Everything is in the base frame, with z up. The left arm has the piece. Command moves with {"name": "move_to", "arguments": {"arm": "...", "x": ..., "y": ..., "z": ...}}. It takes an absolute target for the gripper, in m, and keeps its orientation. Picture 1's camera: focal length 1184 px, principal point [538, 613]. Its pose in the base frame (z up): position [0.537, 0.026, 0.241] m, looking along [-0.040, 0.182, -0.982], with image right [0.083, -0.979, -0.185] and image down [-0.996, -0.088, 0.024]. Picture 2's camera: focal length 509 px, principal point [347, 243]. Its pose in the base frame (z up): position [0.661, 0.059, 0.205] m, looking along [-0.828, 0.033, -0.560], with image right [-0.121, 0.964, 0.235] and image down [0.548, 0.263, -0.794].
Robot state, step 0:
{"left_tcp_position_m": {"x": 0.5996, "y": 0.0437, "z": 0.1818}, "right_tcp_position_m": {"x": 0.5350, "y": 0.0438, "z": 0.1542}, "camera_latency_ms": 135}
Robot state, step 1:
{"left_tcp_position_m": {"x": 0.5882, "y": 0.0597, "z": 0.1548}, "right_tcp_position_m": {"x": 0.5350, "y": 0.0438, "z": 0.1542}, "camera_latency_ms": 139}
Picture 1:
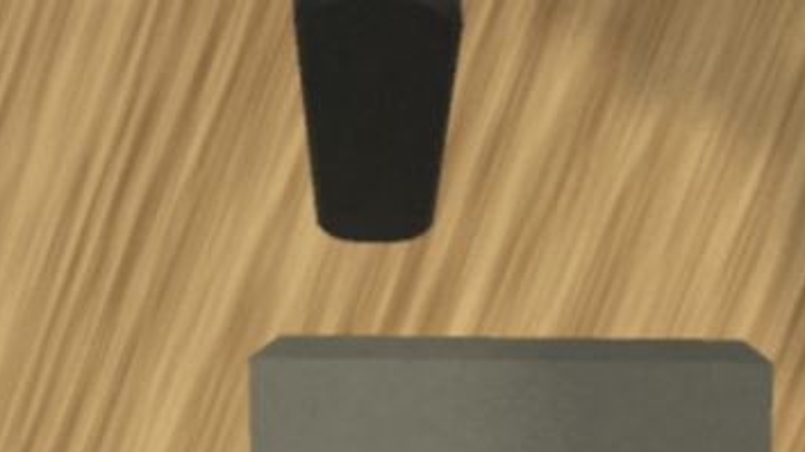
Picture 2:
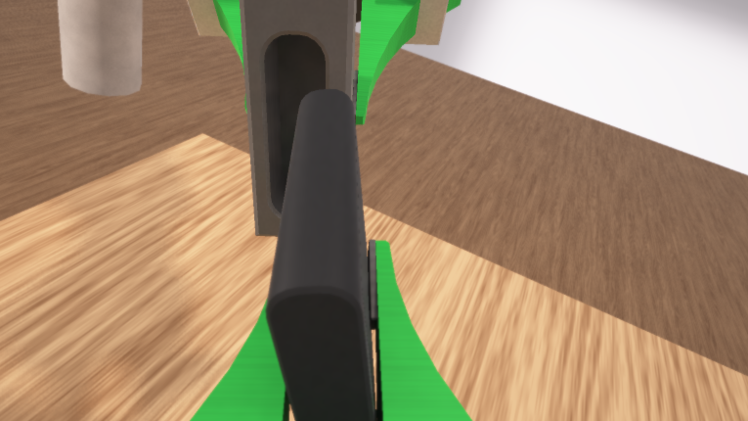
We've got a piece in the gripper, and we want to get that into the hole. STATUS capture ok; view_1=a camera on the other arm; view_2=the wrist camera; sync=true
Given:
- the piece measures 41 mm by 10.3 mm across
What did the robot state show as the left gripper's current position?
{"x": 0.5882, "y": 0.0597, "z": 0.1548}
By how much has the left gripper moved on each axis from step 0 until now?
{"x": -0.0114, "y": 0.0160, "z": -0.0270}
